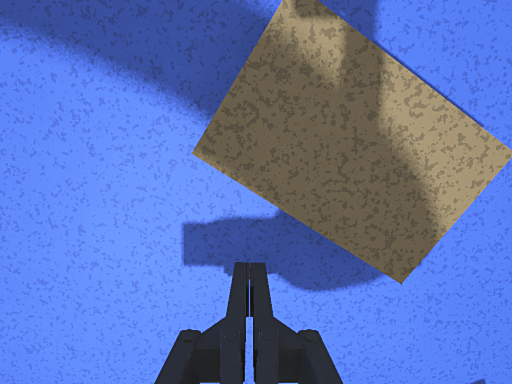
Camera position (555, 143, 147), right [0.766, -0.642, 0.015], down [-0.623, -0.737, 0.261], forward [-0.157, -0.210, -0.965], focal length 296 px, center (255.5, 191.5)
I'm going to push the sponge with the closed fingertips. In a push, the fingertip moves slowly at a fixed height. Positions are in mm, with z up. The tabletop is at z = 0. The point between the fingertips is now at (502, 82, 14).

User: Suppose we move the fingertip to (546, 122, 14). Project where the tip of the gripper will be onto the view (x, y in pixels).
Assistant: (267, 160)

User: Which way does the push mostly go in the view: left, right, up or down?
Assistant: up

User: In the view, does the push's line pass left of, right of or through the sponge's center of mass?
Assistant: Left of it

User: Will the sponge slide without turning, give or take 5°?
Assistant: No

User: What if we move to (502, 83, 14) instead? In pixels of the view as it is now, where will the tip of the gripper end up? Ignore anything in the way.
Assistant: (248, 275)
